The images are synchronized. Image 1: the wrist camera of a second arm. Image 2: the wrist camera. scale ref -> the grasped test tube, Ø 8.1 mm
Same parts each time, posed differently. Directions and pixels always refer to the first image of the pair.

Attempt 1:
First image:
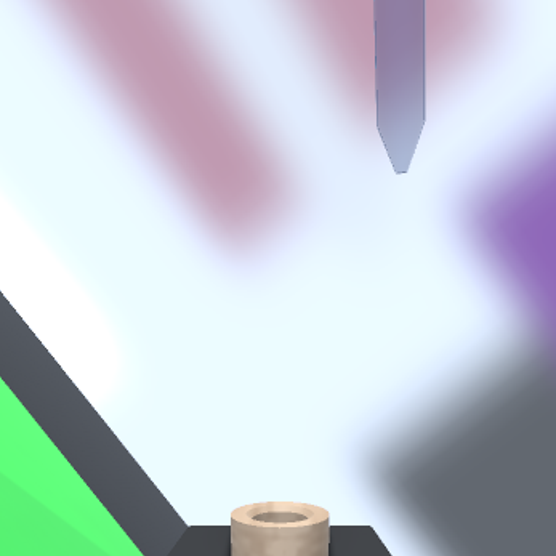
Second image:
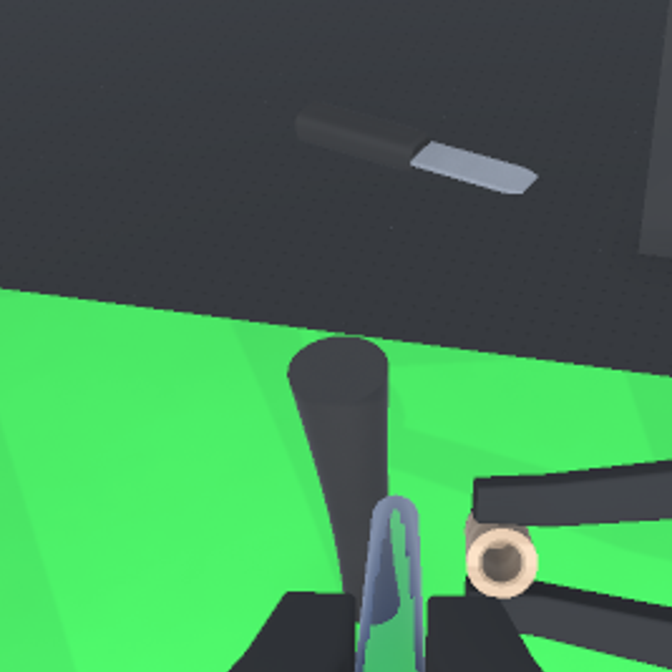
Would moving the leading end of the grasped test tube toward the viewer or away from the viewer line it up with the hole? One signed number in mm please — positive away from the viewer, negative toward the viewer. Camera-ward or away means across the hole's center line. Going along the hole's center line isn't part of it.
-24.9
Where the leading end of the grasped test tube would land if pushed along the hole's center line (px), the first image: (385, 483)

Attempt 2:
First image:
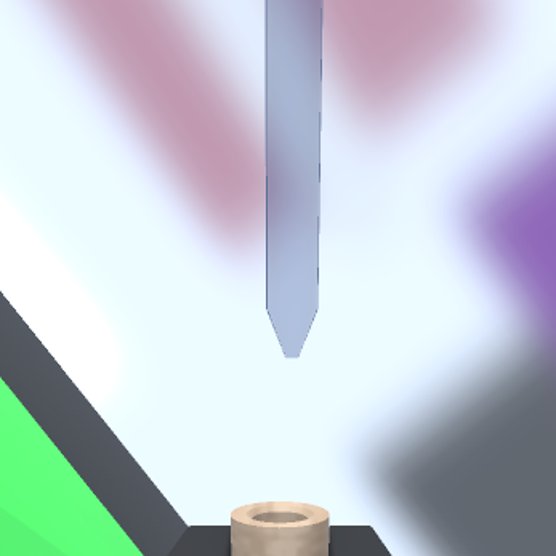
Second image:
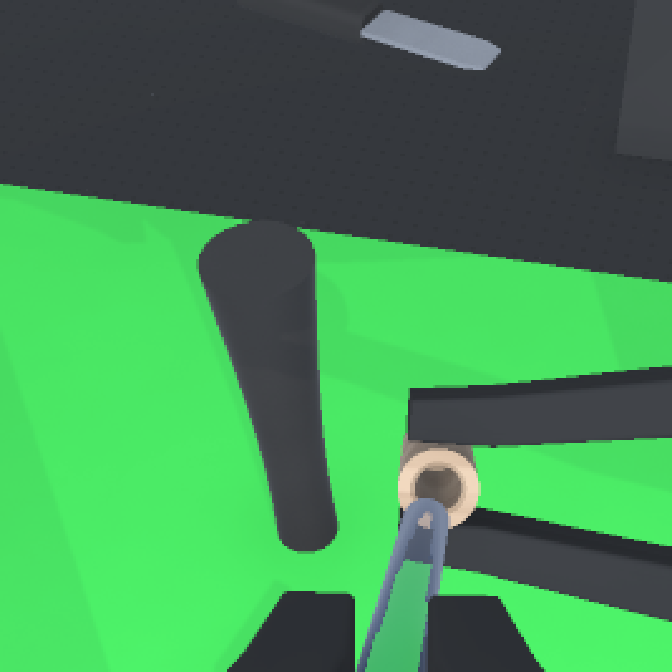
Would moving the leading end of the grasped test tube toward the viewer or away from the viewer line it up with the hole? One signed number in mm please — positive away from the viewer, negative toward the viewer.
-2.2
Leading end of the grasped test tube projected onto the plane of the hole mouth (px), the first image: (290, 510)

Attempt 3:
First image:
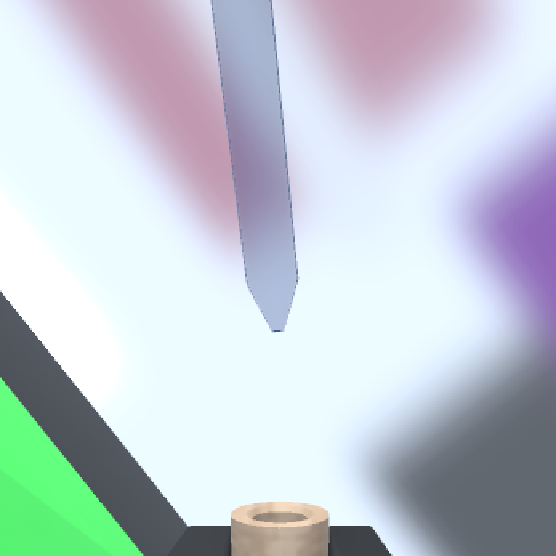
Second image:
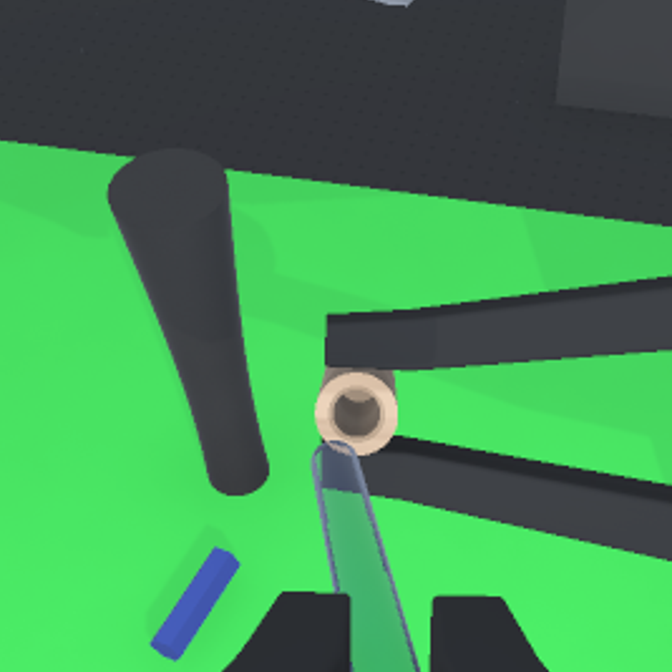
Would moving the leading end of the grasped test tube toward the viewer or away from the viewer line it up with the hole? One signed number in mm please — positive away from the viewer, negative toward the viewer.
-4.1
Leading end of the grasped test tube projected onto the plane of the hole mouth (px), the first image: (278, 507)

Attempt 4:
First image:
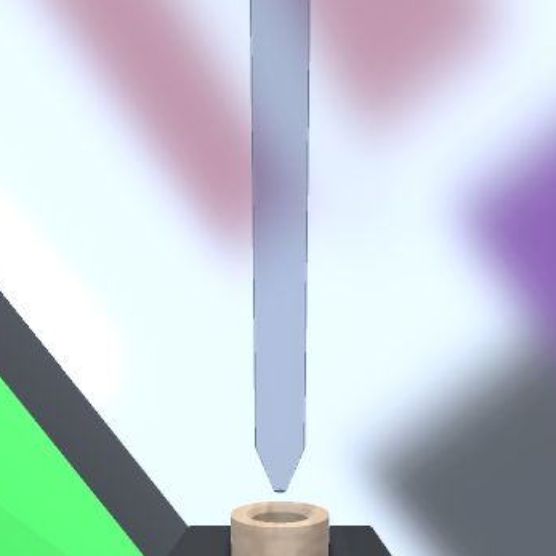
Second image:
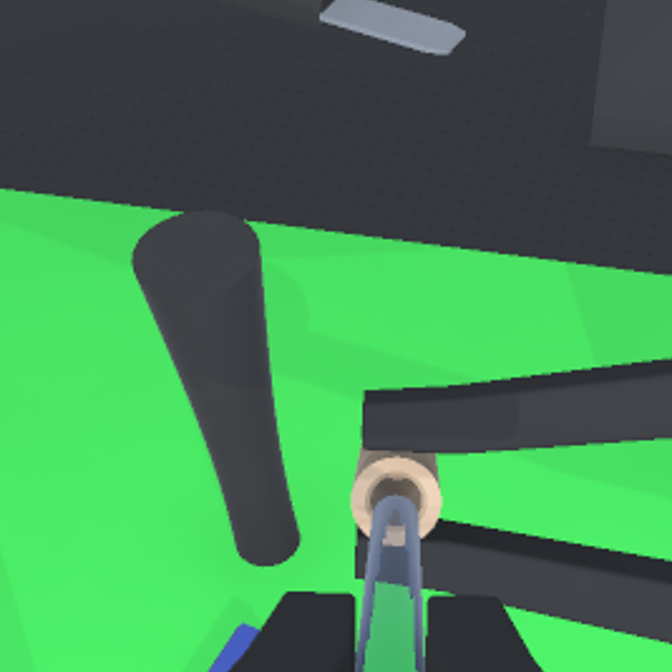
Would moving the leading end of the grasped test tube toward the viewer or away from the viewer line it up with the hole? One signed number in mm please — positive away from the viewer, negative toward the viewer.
0.0
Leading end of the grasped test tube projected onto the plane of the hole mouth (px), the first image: (280, 513)

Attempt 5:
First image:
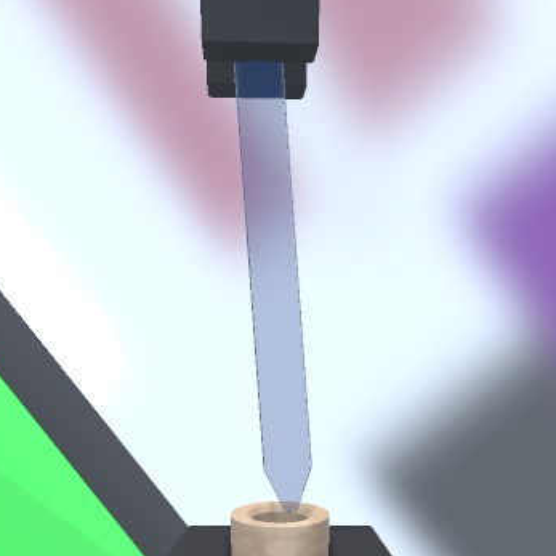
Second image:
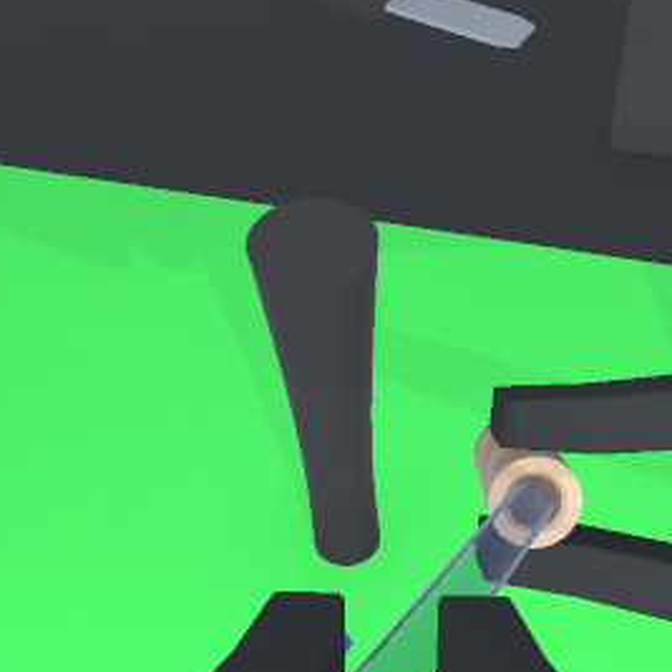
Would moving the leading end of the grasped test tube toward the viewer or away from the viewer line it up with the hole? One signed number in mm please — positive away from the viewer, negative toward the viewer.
0.3
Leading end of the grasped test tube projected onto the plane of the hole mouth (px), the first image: (290, 514)
